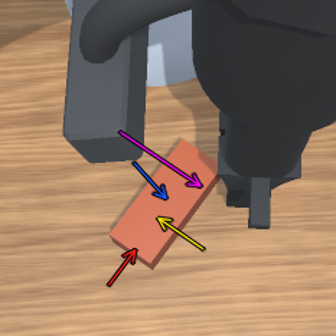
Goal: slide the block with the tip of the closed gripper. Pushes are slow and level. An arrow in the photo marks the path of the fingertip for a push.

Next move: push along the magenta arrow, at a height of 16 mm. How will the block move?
It slides, and turns clockwise by about 45° (seen from above).
